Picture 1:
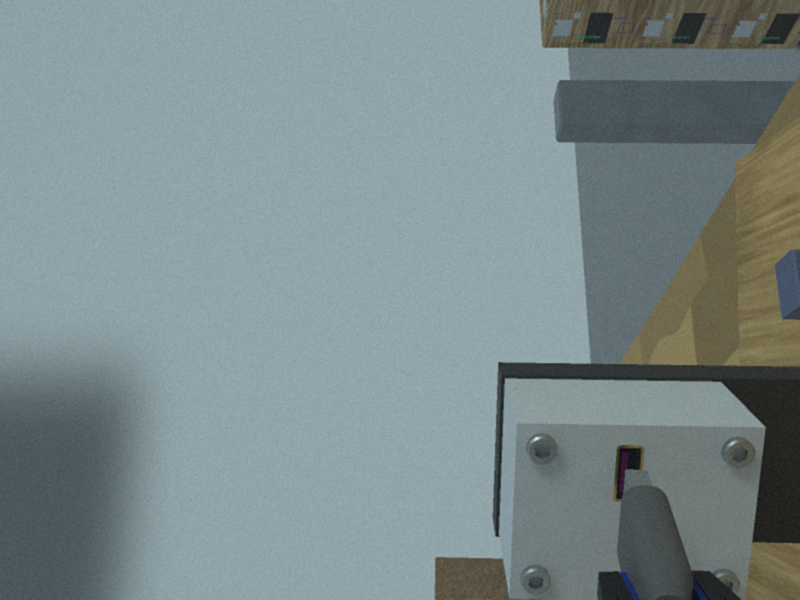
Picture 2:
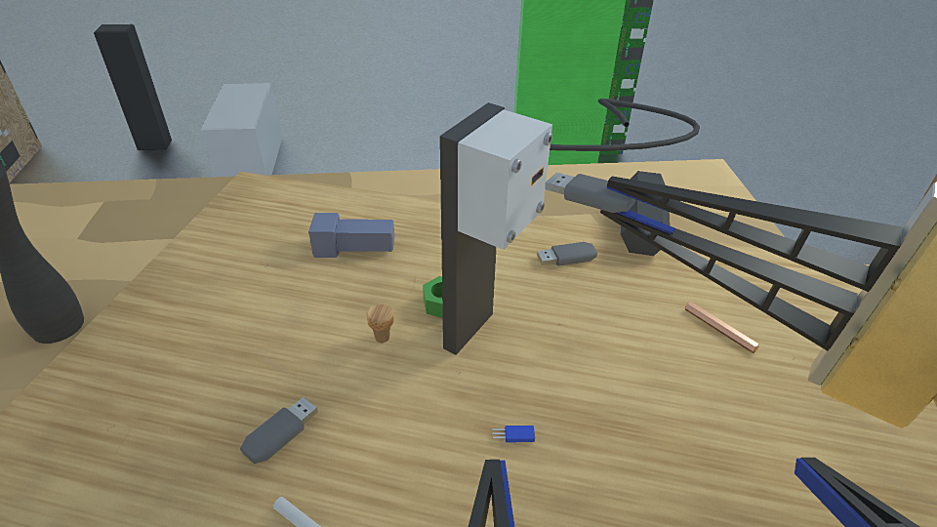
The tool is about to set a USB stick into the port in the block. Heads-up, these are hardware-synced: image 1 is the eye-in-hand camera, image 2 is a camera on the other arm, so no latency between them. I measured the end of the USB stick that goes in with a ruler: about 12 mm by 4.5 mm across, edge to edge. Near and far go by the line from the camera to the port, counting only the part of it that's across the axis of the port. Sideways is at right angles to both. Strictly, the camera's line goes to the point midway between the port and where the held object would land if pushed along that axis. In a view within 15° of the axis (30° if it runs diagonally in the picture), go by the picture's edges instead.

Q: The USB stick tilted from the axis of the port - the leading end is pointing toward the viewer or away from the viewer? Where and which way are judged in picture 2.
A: away
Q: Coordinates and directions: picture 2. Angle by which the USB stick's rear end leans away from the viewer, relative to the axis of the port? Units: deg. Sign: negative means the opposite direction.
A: -4.8
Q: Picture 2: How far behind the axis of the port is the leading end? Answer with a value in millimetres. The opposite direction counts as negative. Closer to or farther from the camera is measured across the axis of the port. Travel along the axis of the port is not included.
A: -1.2
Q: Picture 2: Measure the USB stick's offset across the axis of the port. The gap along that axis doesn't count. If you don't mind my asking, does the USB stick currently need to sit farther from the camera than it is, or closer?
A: farther
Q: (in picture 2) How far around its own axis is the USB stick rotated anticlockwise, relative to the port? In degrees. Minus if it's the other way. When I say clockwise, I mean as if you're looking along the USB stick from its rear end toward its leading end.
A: 0.0
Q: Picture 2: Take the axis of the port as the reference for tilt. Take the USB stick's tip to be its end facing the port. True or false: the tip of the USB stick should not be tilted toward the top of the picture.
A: False
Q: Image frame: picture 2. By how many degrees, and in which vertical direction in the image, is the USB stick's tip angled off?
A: 4.0° down
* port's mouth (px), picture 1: x=628, y=473
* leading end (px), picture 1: x=634, y=495
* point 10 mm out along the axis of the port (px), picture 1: x=639, y=495
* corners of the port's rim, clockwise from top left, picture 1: x=619, y=447, x=641, y=448, x=637, y=499, x=615, y=499
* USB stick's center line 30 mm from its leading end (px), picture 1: x=655, y=579
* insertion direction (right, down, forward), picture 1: [0.03, -0.25, 0.97]
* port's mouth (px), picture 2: x=537, y=176
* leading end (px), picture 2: x=550, y=180
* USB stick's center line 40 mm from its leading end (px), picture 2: x=624, y=200
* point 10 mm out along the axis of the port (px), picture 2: x=554, y=182
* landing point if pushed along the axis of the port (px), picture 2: x=536, y=175
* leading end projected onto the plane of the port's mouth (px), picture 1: x=625, y=477
